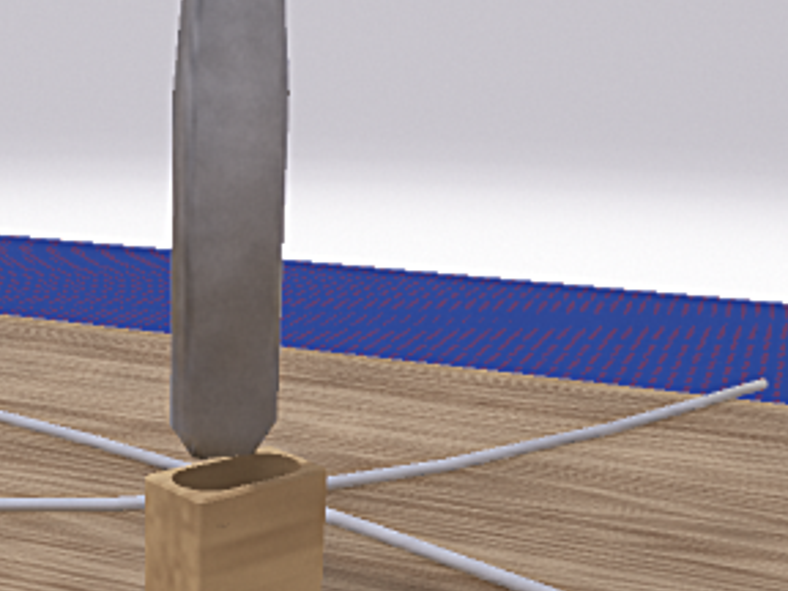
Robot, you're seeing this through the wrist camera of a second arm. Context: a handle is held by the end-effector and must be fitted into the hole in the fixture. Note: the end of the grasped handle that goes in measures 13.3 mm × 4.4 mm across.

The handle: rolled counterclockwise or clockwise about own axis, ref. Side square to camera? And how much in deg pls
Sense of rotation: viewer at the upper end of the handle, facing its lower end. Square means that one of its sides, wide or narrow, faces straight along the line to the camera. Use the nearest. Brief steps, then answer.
Across its lower end, its midline runs from [191, 456] to [254, 450]
Square to the camera, that would run from [190, 452] to [256, 454]
So it's rolled about 20° counterclockwise
Answer: Counterclockwise, 20°

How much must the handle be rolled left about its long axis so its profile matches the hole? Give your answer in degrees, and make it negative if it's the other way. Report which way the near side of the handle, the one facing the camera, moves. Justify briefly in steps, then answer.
Across its lower end, its midline runs from [191, 456] to [254, 450]
Matched to the hole, that would run from [197, 459] to [248, 447]
So it's rolled about 19° left
Answer: -19

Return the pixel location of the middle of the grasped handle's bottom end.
[223, 453]

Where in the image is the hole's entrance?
[237, 471]

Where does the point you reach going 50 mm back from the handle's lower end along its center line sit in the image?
[233, 12]

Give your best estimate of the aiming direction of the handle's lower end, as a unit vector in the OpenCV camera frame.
[-0.01, 0.94, 0.34]

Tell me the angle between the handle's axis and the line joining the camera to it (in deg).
71°

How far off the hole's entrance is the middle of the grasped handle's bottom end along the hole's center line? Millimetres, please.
2.7 mm

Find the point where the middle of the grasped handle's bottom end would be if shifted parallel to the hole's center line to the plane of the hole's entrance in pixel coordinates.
[222, 475]

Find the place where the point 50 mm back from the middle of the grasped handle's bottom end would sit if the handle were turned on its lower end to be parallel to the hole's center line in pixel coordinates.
[232, 12]
